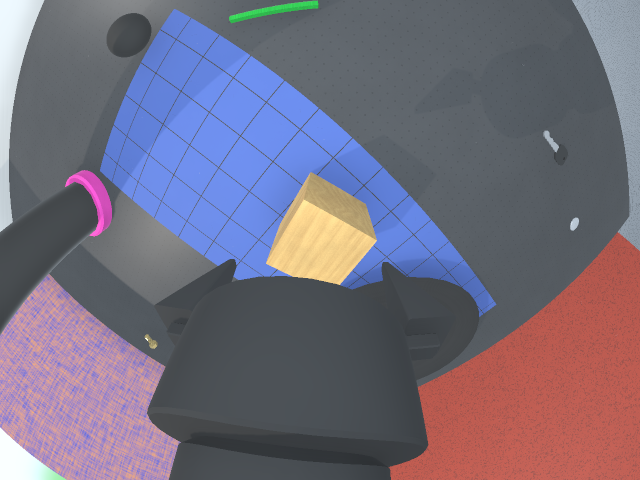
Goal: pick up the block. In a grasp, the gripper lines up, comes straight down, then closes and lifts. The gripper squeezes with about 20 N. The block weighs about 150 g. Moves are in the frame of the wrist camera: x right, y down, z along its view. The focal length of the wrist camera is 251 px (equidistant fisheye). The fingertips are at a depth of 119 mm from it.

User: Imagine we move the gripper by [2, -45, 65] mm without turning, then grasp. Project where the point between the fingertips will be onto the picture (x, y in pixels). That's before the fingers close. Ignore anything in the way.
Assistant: [314, 195]

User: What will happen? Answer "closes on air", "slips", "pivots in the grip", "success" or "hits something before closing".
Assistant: slips

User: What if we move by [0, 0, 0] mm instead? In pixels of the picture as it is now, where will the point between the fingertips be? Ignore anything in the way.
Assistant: [307, 265]

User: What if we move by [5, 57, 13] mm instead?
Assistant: [317, 360]

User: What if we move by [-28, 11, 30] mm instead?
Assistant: [263, 277]

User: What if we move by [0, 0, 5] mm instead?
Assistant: [308, 263]
